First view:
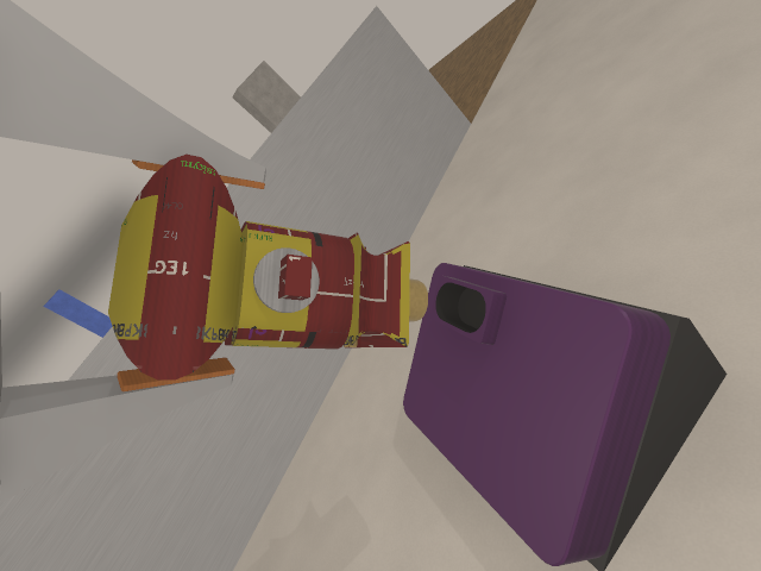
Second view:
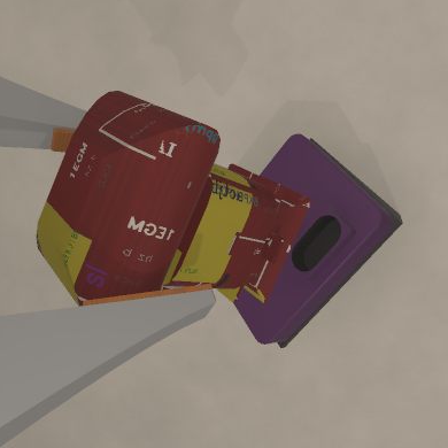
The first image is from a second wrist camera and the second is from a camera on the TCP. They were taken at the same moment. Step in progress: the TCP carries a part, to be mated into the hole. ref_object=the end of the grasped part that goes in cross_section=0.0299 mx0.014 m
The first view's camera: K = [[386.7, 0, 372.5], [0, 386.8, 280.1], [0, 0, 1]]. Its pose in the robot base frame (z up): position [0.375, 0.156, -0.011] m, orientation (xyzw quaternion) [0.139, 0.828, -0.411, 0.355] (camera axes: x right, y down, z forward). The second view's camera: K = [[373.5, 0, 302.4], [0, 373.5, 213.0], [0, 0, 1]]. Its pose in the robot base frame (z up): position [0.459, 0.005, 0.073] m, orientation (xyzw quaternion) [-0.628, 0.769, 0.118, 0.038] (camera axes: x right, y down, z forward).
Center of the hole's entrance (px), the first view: (458, 306)
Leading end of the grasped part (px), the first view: (405, 303)
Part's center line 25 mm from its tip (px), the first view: (339, 296)
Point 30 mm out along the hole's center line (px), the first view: (390, 295)
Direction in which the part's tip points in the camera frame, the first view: [0.90, 0.11, 0.42]
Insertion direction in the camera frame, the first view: [0.90, 0.16, 0.41]
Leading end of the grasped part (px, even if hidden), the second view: (279, 240)
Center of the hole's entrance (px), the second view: (315, 243)
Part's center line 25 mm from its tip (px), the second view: (238, 230)
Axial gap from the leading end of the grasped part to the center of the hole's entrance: 25.1 mm
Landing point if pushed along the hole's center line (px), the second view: (309, 246)
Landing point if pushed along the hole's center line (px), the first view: (462, 311)
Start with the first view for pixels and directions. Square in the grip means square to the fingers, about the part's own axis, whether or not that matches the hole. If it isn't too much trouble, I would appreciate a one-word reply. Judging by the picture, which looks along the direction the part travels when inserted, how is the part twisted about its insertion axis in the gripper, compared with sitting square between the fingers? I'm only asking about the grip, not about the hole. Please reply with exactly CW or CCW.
CCW
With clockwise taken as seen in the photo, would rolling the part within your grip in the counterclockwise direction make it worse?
Yes
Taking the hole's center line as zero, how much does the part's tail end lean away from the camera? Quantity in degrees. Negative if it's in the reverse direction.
-1
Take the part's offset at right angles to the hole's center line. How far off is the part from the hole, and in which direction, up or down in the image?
1.9 mm down
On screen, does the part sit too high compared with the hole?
No
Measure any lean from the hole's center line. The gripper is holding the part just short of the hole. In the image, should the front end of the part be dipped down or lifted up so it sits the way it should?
down
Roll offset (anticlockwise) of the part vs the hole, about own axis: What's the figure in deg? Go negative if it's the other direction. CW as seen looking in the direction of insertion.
+19
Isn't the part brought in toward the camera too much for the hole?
Yes
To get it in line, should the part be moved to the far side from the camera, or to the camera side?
To the far side from the camera, 3.1 mm.
